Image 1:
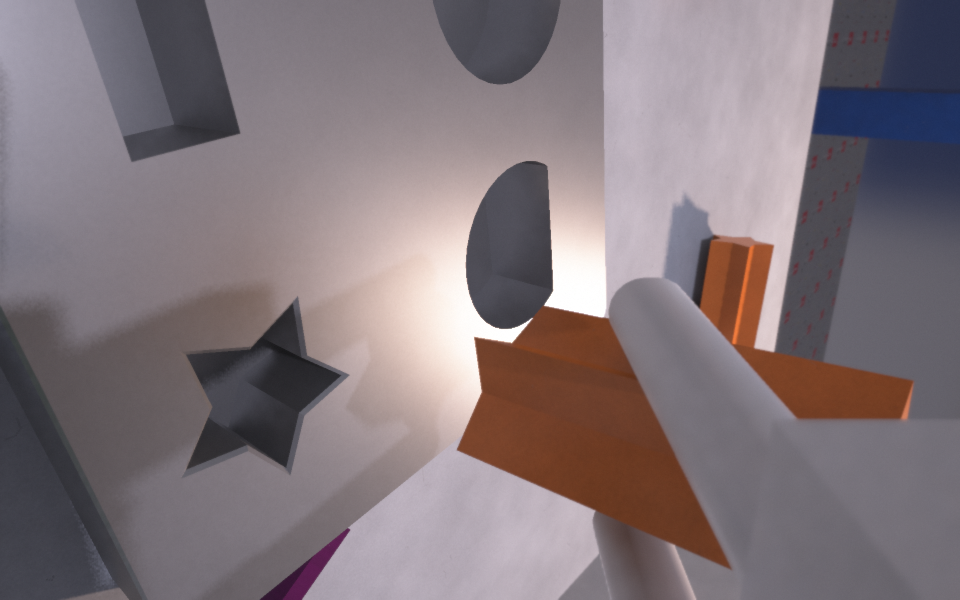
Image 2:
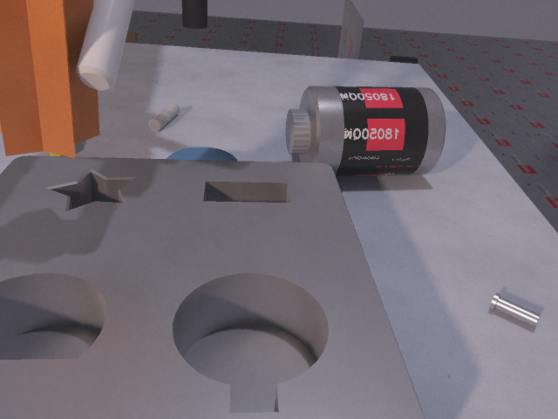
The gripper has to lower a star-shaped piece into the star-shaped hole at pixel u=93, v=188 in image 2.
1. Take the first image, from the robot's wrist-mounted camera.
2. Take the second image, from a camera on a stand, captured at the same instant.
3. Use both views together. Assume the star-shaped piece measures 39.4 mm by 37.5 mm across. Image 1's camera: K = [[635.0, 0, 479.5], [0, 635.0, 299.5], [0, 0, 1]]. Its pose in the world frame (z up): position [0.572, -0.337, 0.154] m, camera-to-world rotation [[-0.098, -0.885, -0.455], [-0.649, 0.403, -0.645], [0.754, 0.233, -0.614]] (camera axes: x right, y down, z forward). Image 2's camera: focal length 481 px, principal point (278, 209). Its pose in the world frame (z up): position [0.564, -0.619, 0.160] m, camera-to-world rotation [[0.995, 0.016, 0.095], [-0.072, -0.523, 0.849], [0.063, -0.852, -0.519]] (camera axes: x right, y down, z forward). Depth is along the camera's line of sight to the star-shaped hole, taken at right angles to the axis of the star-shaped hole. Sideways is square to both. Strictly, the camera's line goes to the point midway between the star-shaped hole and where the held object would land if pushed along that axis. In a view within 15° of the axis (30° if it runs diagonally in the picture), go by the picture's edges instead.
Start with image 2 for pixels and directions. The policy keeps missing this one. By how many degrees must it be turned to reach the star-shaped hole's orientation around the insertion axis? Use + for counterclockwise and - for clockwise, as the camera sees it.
9°
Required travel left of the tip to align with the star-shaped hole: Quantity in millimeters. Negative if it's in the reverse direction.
-15
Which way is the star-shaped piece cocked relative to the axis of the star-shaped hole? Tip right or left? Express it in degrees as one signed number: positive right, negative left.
-4
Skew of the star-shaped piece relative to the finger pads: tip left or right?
left
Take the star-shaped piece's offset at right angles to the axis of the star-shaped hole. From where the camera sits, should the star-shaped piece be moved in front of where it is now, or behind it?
behind
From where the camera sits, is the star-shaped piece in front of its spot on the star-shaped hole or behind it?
in front
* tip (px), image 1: (513, 388)
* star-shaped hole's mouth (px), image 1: (265, 395)
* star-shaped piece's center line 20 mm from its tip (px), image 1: (588, 412)
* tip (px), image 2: (48, 139)
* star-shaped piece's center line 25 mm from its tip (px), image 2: (41, 79)
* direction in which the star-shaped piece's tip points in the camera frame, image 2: [-0.14, 0.85, 0.51]
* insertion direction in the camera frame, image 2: [-0.06, 0.85, 0.52]
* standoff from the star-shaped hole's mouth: 44 mm
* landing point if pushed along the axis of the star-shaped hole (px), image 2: (65, 227)
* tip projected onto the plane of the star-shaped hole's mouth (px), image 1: (386, 337)
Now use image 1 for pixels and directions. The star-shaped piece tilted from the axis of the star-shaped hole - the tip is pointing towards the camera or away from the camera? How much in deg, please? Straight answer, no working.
3 degrees away
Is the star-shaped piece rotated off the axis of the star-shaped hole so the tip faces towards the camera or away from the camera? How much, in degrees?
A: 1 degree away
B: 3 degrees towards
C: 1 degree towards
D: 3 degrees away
D
